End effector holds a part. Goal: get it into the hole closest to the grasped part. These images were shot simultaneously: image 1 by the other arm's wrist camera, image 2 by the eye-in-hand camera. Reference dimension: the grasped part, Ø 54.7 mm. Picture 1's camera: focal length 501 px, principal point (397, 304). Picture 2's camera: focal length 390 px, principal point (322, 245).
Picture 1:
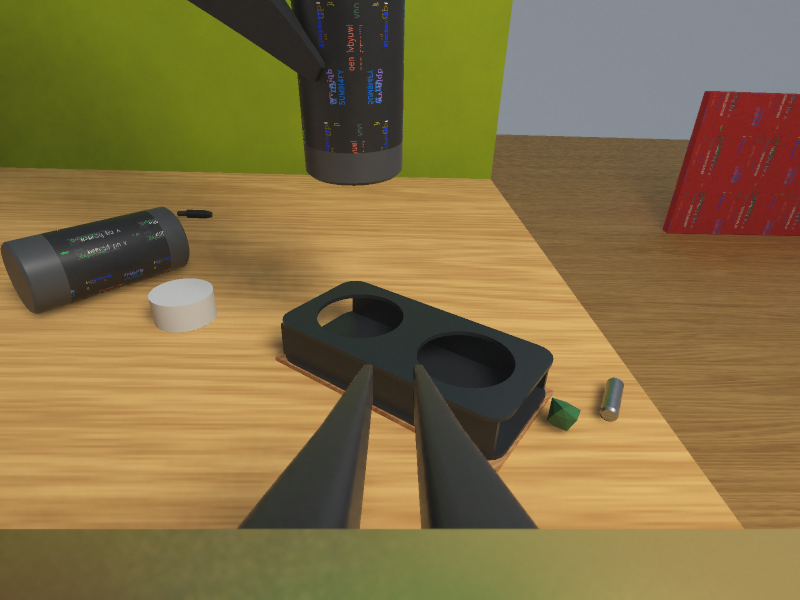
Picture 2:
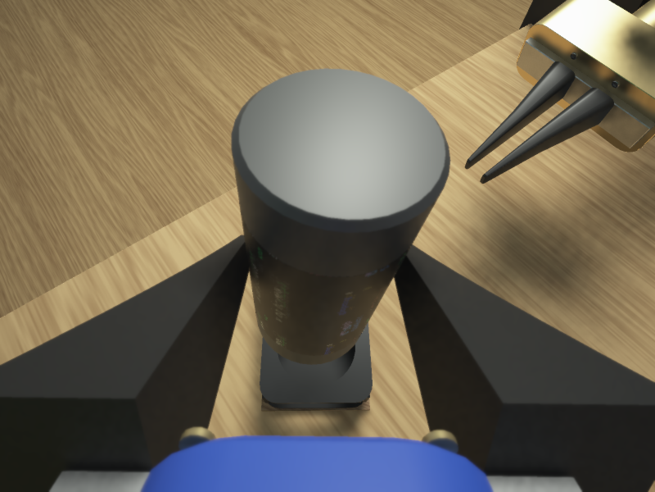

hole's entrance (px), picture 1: (360, 314)
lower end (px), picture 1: (354, 170)
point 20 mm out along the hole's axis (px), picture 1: (360, 287)
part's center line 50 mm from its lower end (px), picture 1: (351, 75)
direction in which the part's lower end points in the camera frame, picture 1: [-0.01, 0.84, 0.54]
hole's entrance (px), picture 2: (316, 345)
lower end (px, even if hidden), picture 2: (311, 310)
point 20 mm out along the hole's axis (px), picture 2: (316, 337)
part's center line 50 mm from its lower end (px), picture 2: (319, 263)
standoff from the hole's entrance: 90.9 mm
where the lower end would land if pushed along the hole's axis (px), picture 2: (310, 355)
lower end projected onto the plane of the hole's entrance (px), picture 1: (355, 308)
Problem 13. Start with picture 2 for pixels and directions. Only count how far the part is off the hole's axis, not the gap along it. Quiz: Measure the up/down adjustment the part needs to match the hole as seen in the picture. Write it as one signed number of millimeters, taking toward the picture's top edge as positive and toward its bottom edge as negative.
+7.2 mm
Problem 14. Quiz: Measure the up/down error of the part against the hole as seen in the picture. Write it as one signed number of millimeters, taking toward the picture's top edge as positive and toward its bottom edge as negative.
-7.2 mm
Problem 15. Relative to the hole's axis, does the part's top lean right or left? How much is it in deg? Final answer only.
right, 4°
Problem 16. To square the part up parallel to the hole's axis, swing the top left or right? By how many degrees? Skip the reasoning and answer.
left, 4°
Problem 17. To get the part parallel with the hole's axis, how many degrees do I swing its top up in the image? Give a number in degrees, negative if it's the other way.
-1
